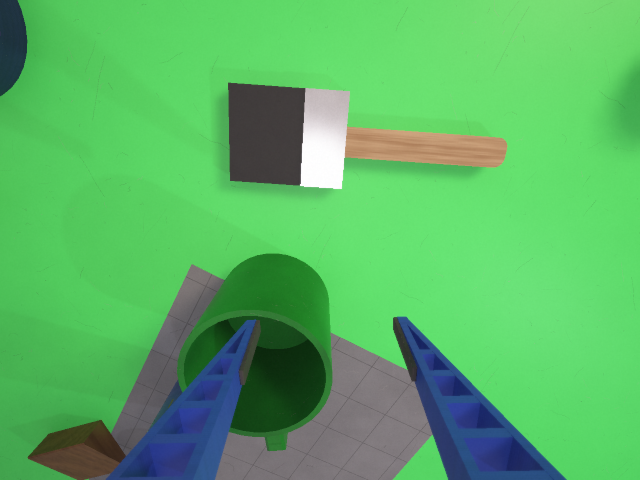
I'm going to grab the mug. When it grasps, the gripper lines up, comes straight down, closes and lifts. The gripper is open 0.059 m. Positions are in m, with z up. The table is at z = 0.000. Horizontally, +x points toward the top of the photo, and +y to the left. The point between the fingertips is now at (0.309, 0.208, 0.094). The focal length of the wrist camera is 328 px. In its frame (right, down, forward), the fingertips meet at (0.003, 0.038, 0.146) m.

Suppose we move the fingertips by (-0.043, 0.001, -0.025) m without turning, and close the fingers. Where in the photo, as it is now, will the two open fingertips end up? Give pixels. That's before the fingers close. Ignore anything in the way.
(271, 366) and (377, 364)

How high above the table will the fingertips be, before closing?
0.069 m

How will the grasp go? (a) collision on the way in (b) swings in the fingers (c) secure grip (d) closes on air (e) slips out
c
